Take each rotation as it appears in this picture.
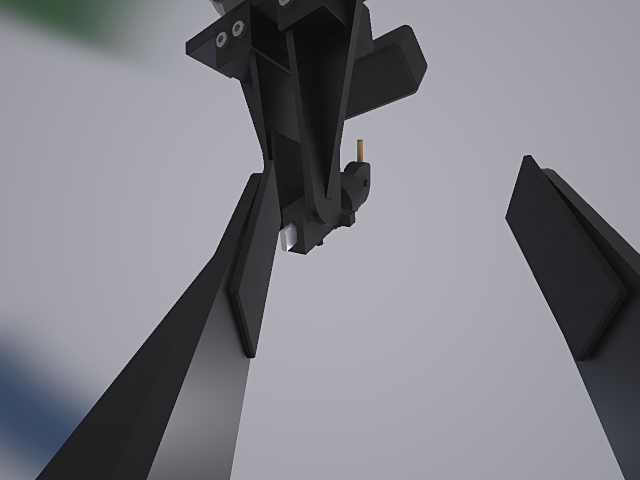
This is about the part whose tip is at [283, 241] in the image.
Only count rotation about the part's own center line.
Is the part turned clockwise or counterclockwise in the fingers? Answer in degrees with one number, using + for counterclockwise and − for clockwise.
-22
